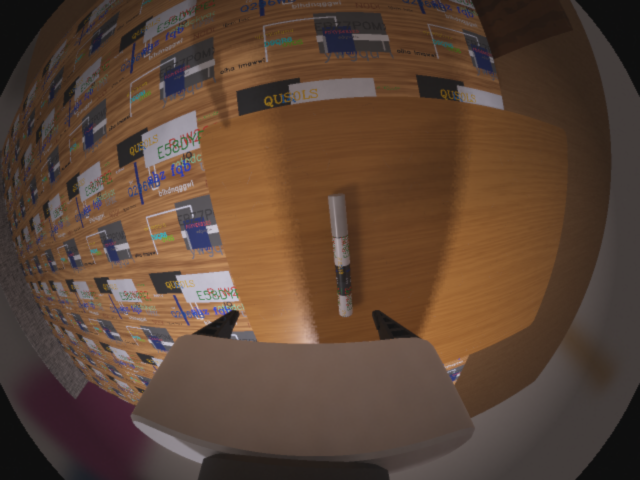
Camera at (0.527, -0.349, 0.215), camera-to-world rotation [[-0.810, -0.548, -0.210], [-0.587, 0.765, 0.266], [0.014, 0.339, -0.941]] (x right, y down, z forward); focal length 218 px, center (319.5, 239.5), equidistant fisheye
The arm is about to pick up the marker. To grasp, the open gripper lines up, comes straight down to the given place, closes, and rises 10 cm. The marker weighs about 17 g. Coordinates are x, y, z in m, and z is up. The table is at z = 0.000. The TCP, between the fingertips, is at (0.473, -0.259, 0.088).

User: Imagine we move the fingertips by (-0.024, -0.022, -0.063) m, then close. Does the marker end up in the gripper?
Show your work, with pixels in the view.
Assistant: Open fingertips: (289, 270) and (389, 268)
Their height above the table: 0.025 m
Way in: clear.
Between the pads: nothing. They close 0.009 m short of it.
Answer: No

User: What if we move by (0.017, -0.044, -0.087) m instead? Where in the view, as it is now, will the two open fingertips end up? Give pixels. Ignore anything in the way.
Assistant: (270, 224) and (368, 223)

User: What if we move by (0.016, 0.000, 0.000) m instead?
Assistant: (221, 301) and (356, 303)
